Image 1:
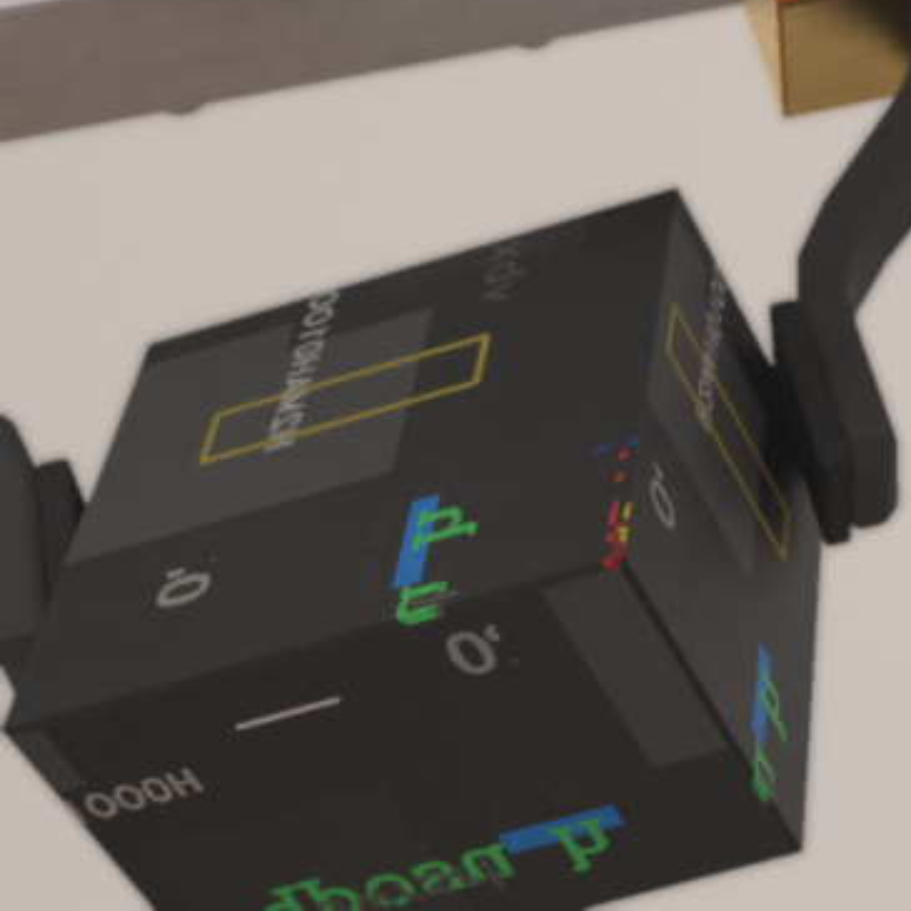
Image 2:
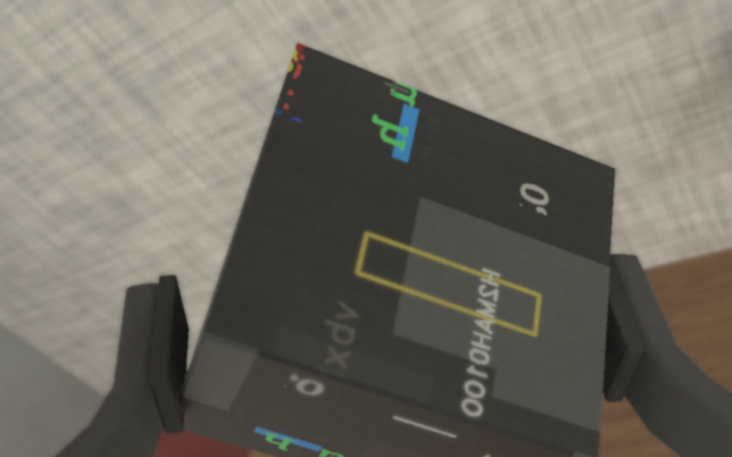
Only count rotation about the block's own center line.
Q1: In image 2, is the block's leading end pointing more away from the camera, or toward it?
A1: Away

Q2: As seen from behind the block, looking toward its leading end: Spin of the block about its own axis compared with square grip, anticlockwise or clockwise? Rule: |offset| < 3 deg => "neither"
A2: Clockwise

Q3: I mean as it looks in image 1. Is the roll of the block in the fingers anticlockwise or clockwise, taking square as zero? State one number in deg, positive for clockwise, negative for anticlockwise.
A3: -16.9
